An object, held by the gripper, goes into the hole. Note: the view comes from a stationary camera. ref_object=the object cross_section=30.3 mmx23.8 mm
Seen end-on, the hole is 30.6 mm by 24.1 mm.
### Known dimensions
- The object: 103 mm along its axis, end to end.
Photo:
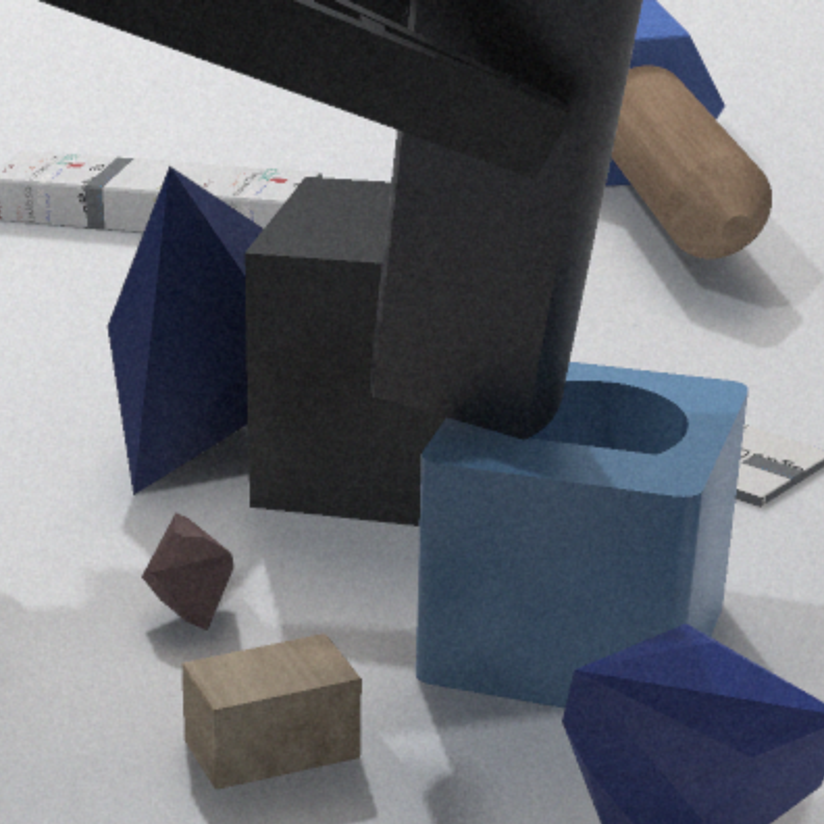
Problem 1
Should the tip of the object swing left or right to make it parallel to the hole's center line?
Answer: right
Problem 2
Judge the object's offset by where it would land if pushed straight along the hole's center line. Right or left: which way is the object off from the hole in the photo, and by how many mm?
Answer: Left, 19.2 mm
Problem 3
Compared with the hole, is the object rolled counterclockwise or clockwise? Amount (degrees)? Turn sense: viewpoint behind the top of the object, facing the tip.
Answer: clockwise, 2°
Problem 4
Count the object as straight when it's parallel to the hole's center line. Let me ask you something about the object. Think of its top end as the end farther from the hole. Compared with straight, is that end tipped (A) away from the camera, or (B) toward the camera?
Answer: B
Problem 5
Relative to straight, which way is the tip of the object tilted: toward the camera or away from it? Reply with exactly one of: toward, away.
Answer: away
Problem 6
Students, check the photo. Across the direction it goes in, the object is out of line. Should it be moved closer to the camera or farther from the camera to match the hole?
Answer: Closer
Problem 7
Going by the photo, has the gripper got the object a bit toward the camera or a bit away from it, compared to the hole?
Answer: A bit away from the camera, 2.1 mm.
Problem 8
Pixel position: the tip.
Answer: (465, 383)
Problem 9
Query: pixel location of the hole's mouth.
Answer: (588, 420)
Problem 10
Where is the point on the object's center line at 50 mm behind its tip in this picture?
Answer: (507, 114)
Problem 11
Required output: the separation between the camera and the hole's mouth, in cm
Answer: 35.5 cm
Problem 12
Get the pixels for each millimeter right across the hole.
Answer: 6.5
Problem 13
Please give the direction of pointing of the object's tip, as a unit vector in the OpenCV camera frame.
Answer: [0.02, 0.63, 0.78]
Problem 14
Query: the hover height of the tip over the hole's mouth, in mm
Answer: 4.9 mm
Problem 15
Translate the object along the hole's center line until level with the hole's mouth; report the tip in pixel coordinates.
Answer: (464, 411)
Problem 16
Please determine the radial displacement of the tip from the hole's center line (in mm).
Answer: 19.3 mm
